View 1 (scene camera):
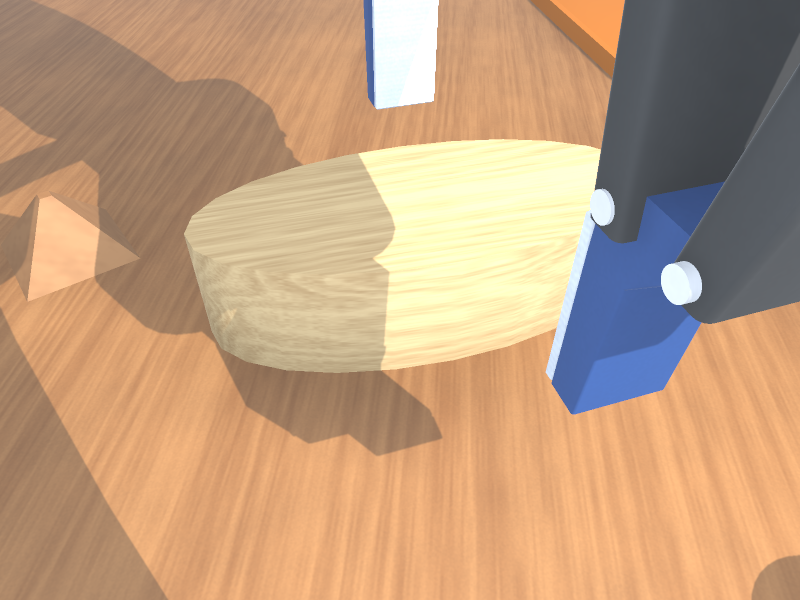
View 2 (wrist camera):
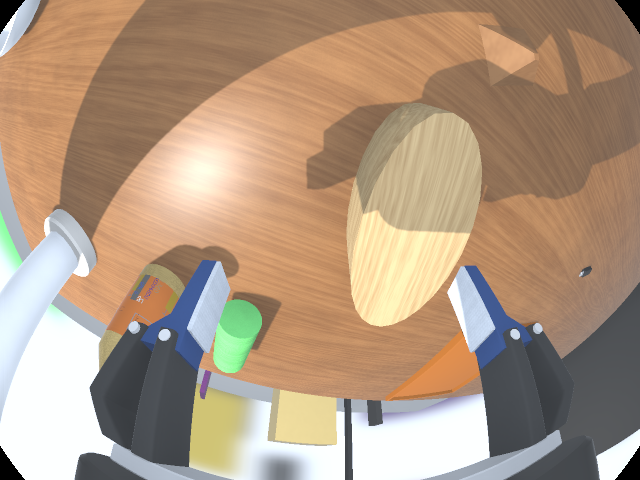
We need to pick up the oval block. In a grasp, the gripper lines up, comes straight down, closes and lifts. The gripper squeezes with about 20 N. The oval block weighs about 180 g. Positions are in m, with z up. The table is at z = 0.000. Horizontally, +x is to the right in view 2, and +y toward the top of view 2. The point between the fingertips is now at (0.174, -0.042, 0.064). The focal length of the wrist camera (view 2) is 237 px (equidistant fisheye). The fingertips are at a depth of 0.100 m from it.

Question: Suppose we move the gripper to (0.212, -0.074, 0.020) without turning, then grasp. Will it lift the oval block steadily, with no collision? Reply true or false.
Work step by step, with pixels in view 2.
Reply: Open fingertips: (314, 262) and (459, 263)
Their height above the table: 0.020 m
Way in: clear.
The fingers overlap it by 0.021 m from their tips.
Width at the pads: 0.062 m
Once gripped, the pads press on it about 5° from head-on.
Weight: about 180 g
Center of mass: (403, 230), 0.028 m horizontally from the middle of where it's gripped
The pads can hold that.
Answer: true
